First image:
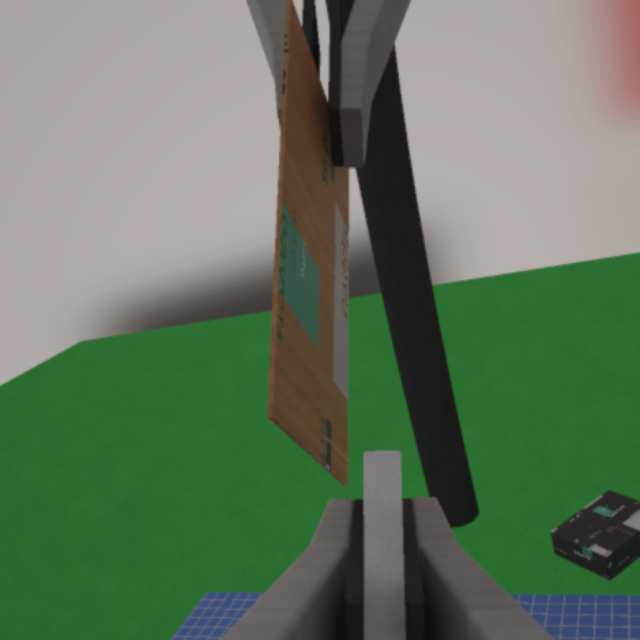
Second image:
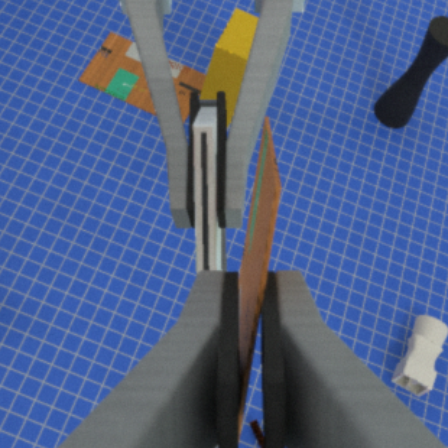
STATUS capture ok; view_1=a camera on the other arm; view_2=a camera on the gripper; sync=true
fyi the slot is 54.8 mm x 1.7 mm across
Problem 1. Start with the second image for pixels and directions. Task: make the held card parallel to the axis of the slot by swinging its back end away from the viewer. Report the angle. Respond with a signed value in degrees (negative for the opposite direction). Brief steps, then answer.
Tip at (250, 214)
50 mm back along its center line: (250, 276)
If it were straight, that would be at (251, 282)
The difference has a component of 5.7 px toward the viewer
At about 4.68 px/mm, that's 5.7 / 4.68 = 1.2 mm
Its back end leans asin(1.2 / 50) = 1° that way, so its tip points away from the viewer
Answer: +1

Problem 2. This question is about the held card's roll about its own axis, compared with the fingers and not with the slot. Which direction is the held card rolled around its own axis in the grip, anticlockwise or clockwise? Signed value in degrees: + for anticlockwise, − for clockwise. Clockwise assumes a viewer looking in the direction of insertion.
-9

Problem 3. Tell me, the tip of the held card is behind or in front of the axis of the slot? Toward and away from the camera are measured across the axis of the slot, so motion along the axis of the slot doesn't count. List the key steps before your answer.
The second image: tip at (250, 214), slot at (205, 229)
The first image: tip at (314, 458), slot at (382, 491)
Let g be the gap along the axis, d the offset away from the second image's camera, and s the offset to the right in the second image
s ≈ 11.9 mm
In the second image it looks -6.1 mm out along the axis: 0.3 g + 0.95 d - 0.09 s = -6.1
In the first image it looks 6.2 mm out along the axis: 0.98 g - 0.21 d - 0.02 s = 6.2
Solving: g = 5.1 mm, d = -6.9 mm
Answer: in front

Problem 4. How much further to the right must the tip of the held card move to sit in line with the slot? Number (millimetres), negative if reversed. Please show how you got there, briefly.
Tip at (250, 214), slot at (205, 229)
Gap along the axis ≈ 5.1 mm
Pushed straight in, it lands at (250, 209)
Its miss has a component of 43.1 px to the right
Scale that way ≈ 3.62 px/mm
Offset = 43.1 / 3.62 = 11.9 mm
Answer: -11.9

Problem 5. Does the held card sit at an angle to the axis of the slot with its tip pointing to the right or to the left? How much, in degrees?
0°

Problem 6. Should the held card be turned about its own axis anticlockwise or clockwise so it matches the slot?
anticlockwise

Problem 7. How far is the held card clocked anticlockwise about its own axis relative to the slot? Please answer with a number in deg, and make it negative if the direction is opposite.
-9
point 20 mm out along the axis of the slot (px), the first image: (381, 393)
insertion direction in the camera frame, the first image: [0.01, 0.92, -0.39]
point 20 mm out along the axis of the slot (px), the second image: (201, 253)
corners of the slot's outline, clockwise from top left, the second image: (200, 134), (206, 134), (210, 321), (204, 321)
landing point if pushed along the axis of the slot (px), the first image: (314, 486)
